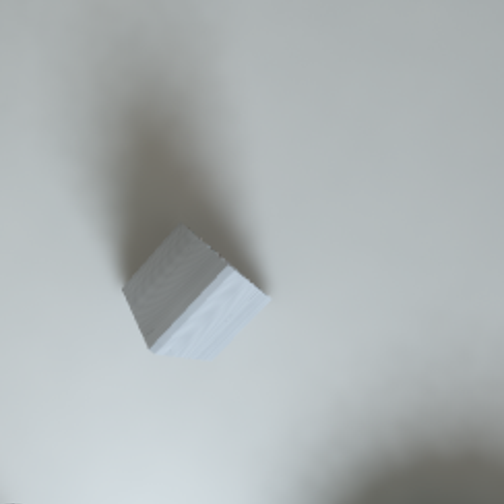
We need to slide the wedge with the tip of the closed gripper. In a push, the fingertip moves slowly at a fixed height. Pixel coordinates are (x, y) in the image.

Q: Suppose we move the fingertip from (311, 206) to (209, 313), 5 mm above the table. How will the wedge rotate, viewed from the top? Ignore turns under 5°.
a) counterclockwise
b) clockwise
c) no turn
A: b
